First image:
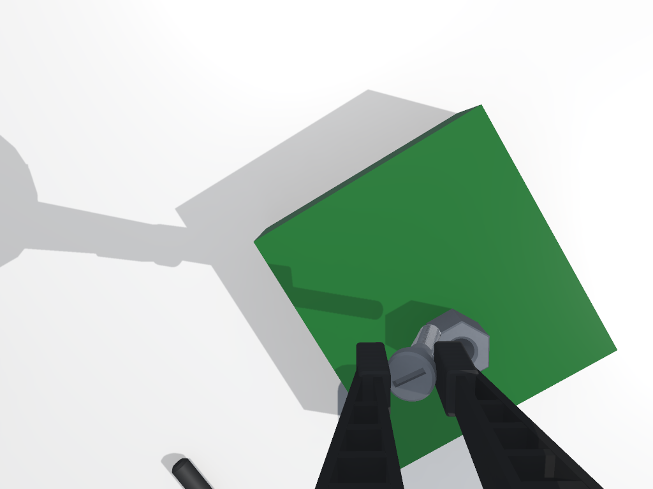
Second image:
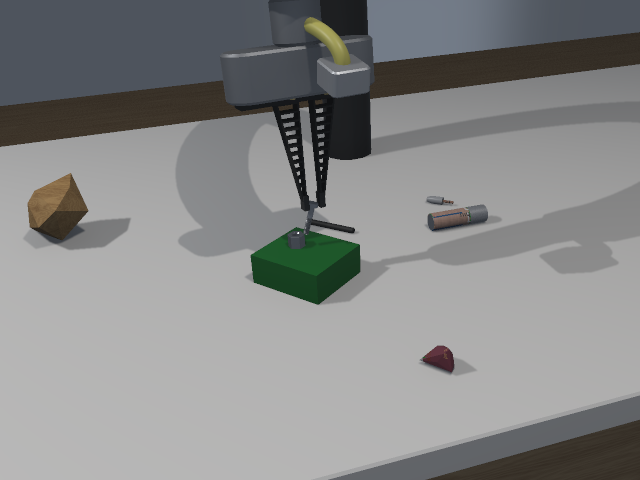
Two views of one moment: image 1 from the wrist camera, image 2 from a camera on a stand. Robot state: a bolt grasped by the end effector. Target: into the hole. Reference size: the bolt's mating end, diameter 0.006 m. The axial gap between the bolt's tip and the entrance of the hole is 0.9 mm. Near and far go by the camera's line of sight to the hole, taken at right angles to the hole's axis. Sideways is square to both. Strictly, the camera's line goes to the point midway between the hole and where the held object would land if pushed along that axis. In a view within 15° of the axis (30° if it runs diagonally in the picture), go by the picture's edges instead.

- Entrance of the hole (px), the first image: (461, 352)
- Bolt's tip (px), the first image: (430, 334)
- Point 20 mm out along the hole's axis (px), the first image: (479, 379)
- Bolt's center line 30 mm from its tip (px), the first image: (412, 370)
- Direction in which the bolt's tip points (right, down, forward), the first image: [0.30, -0.13, 0.94]
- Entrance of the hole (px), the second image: (296, 234)
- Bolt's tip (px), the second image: (305, 233)
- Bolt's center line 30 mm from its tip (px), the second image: (312, 206)
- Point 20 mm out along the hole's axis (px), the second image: (294, 216)
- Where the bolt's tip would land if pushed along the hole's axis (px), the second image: (305, 234)
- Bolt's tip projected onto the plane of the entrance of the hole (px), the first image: (429, 333)
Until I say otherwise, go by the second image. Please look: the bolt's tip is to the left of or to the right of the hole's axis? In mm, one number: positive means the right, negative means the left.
10.3
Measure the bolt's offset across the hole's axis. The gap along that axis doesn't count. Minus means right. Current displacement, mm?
-10.3 mm
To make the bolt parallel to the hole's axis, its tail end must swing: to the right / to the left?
Left
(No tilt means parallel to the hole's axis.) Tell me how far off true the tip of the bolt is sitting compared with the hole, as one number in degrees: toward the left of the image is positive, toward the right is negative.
16°
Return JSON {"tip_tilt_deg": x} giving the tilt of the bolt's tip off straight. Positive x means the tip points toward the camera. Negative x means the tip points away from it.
{"tip_tilt_deg": 5}
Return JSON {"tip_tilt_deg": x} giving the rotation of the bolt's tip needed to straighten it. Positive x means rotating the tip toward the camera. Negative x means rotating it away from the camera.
{"tip_tilt_deg": -5}
